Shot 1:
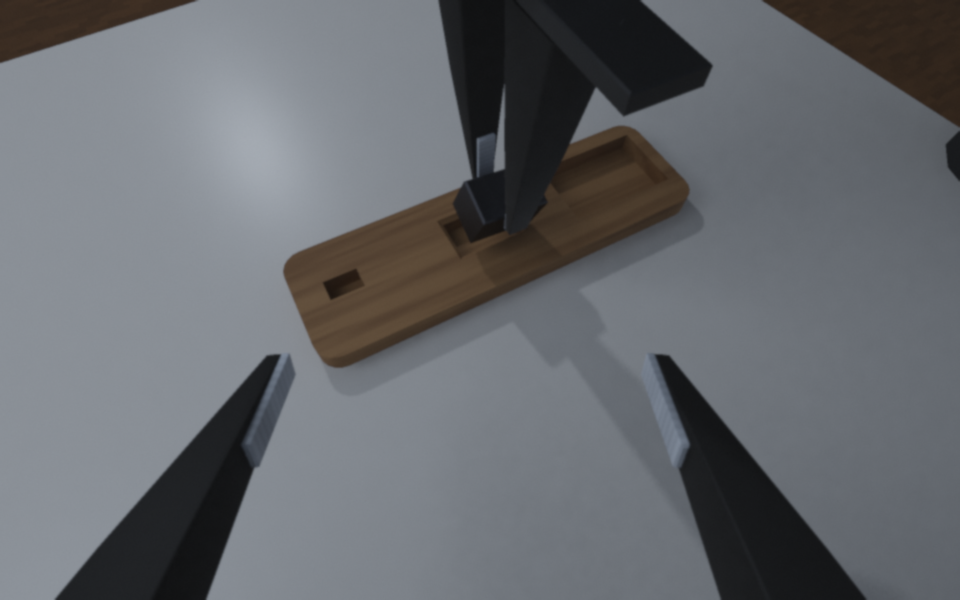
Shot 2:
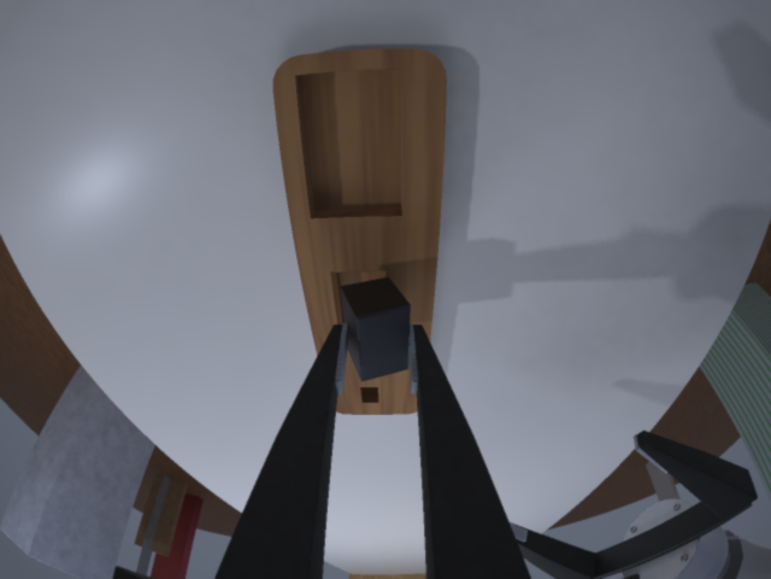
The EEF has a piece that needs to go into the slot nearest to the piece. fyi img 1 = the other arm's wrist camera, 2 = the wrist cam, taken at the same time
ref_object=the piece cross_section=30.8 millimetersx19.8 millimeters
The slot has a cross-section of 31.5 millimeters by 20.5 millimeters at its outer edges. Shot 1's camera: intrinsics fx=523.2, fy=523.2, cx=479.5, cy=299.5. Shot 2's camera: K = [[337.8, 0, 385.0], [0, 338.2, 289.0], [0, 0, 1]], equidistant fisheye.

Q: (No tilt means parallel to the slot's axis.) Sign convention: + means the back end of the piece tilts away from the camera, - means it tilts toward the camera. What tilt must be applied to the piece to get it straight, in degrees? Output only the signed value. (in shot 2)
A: +8
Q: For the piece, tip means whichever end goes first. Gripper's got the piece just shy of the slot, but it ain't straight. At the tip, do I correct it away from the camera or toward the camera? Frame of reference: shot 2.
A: Toward
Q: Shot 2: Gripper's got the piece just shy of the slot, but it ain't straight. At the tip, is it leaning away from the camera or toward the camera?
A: Away
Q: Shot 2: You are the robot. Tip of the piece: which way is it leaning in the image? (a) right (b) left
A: b
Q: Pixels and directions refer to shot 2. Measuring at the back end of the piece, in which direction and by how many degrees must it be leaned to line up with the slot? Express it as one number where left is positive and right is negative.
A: +19°
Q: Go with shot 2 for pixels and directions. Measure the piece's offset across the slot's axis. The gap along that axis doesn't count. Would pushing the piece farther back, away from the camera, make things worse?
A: No
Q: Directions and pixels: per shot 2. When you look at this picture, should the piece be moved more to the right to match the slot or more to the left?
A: left
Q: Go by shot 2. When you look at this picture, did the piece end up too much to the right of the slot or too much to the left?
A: right
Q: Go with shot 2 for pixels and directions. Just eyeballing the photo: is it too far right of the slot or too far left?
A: It's too far right.
